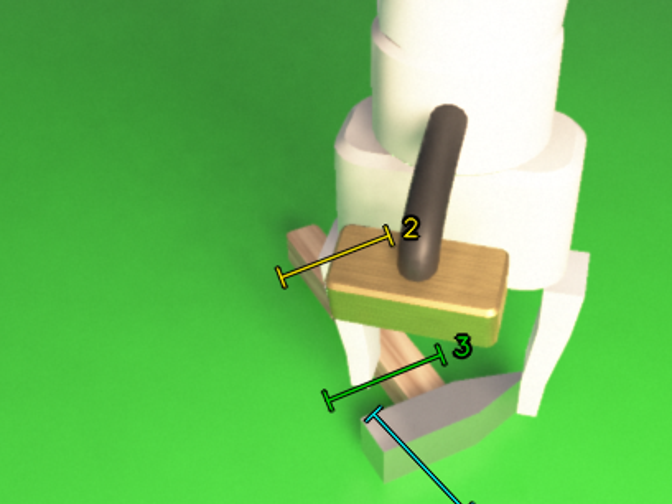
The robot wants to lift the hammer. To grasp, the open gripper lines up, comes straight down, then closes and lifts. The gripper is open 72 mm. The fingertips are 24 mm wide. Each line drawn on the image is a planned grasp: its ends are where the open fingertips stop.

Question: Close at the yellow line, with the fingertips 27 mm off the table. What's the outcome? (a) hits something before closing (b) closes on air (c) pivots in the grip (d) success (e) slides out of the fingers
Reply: b
